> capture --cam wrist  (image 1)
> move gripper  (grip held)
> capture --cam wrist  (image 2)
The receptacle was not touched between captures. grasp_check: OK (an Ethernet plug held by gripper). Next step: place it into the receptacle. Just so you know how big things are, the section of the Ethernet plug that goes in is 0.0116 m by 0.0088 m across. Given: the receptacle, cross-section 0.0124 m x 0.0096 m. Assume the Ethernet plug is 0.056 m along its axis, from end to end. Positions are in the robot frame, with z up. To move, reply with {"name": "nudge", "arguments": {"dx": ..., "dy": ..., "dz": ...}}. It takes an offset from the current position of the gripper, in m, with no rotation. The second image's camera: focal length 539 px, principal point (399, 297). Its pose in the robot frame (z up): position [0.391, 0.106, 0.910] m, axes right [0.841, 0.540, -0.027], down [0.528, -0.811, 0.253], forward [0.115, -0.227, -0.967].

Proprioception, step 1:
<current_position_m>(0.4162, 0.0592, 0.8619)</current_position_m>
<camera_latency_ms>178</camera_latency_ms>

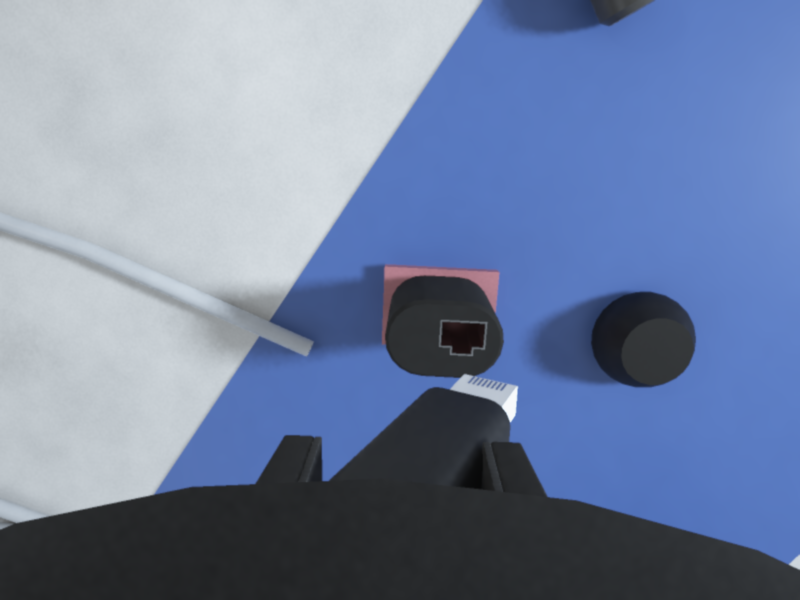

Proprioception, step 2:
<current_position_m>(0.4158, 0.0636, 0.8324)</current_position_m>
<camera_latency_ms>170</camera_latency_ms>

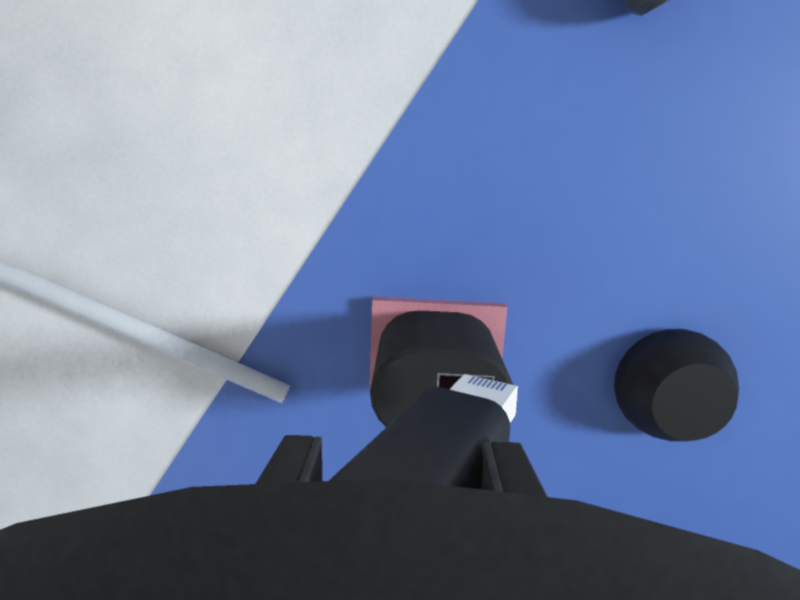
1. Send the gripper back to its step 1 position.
{"name": "nudge", "arguments": {"dx": 0.0004, "dy": -0.0044, "dz": 0.0295}}
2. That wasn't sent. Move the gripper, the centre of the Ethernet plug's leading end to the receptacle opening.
{"name": "nudge", "arguments": {"dx": -0.0011, "dy": -0.0060, "dz": -0.0111}}
